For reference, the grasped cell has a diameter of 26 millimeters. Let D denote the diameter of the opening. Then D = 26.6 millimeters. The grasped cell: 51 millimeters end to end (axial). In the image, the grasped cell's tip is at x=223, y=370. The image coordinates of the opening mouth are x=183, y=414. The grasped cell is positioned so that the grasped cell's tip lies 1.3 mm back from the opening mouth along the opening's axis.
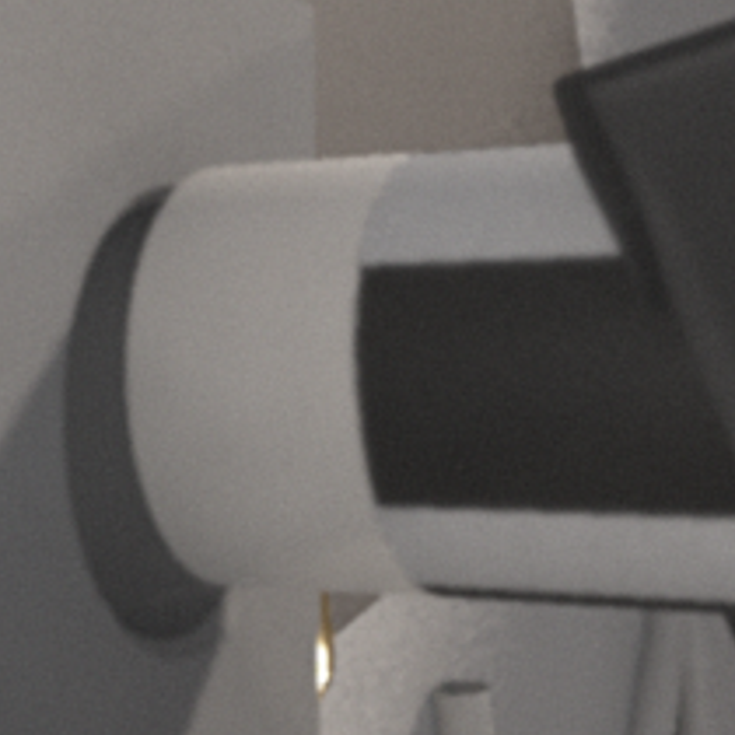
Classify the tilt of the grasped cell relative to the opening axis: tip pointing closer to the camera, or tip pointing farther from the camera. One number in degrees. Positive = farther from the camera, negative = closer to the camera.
0
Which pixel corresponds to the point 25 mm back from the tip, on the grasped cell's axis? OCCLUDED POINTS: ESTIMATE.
x=607, y=366
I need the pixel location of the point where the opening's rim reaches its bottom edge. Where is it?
x=190, y=639
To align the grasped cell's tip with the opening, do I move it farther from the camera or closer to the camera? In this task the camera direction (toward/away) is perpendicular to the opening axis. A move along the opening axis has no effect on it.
closer
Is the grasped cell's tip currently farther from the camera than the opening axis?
yes
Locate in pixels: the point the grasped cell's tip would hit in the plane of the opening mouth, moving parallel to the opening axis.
x=205, y=370
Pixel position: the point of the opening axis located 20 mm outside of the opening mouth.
x=488, y=408
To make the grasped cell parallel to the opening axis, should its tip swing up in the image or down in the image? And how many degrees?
down, 1 degree
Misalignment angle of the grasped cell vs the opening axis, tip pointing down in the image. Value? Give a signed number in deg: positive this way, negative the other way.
-1
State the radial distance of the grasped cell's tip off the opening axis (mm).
4.1 mm
